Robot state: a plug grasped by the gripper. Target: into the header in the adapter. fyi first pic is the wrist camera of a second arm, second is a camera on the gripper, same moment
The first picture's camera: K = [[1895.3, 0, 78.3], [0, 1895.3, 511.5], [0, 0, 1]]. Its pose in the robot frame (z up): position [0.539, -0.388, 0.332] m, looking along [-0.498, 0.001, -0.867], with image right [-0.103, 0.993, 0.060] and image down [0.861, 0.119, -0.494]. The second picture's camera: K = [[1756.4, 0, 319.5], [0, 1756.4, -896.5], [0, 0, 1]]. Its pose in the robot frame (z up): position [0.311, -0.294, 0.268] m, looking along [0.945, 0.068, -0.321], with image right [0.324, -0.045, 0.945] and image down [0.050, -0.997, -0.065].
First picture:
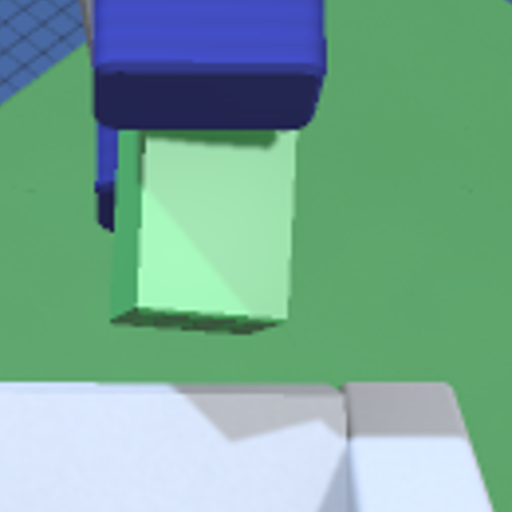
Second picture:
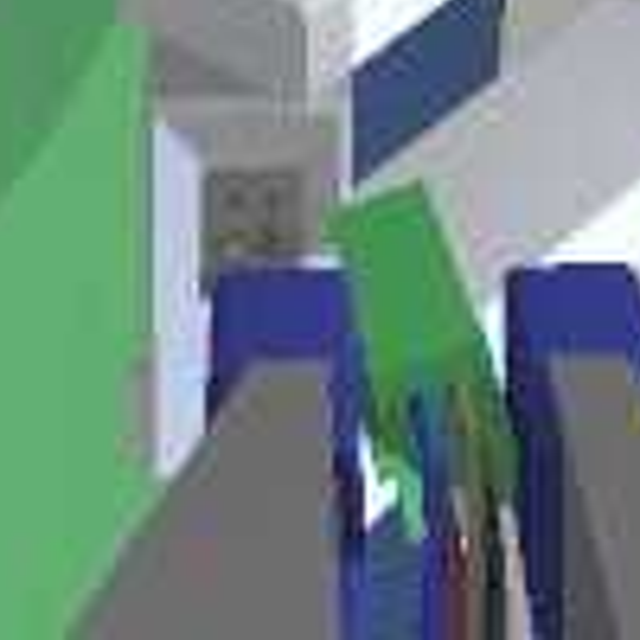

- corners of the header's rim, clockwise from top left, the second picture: (198, 169), (304, 167), (304, 299), (199, 301)
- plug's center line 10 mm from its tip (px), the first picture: (203, 187)
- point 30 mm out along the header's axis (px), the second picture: (243, 529)
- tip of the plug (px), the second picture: (390, 256)
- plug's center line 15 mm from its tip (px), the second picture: (430, 382)
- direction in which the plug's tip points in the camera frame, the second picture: [-0.17, 0.01, 0.99]
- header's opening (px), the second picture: (251, 234)
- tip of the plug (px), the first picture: (196, 324)
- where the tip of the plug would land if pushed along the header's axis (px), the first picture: (196, 370)

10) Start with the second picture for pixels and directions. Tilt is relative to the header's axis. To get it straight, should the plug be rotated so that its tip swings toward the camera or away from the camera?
Toward the camera

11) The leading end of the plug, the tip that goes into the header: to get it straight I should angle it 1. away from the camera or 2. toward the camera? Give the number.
2

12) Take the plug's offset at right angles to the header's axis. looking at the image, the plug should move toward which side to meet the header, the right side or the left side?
the left side

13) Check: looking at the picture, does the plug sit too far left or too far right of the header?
Too far right

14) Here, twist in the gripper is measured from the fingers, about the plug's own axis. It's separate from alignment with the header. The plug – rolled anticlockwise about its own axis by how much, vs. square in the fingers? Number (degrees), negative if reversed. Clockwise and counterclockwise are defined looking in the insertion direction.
14
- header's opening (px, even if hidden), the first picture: (185, 406)
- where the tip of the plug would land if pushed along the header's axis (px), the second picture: (387, 228)

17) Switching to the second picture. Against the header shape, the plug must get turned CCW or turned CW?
CW

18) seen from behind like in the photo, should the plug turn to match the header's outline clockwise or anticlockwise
clockwise
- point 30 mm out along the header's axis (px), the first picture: (186, 46)

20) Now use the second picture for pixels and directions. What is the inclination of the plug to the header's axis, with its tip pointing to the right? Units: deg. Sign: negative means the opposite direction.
-9

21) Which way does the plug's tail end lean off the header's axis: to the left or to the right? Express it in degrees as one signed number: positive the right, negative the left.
9
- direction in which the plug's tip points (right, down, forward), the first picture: [-0.05, 1.00, -0.03]
